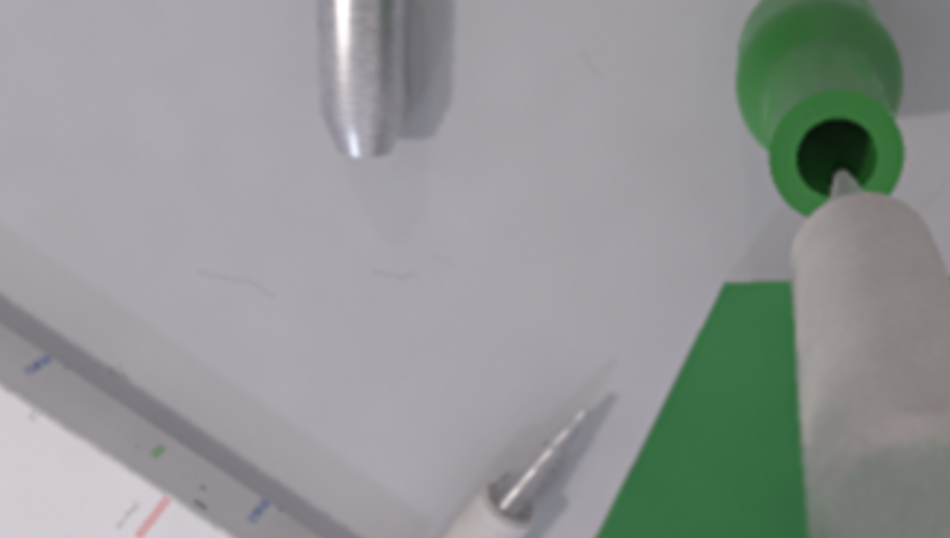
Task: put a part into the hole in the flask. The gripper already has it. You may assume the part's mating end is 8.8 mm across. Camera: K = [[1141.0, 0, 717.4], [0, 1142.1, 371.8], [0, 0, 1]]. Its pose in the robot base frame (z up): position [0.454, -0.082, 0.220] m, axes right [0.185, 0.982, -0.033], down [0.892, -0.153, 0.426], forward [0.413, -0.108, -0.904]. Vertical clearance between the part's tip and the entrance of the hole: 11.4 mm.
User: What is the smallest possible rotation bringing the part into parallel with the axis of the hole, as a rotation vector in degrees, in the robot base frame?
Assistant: [0, 0, 0]
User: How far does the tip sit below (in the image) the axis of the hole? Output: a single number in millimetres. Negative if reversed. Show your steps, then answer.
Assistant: Tip at (842, 177), hole at (836, 158)
Gap along the axis ≈ 11.4 mm
Pushed straight in, it lands at (836, 153)
Its miss has a component of 4.5 px toward the top of the picture
Scale that way ≈ 7.7 px/mm
Offset = 4.5 / 7.7 = 0.6 mm
=> -0.6
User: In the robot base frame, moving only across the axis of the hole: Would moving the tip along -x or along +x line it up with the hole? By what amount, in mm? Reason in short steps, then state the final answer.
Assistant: Move right ≈ 0.0 mm, along [0.18, 0.98, 0.00]
Move toward the bottom of the picture ≈ 0.6 mm, along [0.98, -0.18, 0.00]
x: 0.0 × 0.18 + 0.6 × 0.98 = 0.6 mm
=> 0.6 mm +x
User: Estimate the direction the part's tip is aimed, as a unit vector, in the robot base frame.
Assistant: [0.00, 0.00, -1.00]
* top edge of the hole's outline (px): (838, 117)
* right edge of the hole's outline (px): (877, 158)
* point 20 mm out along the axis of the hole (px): (847, 203)
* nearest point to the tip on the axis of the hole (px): (842, 182)
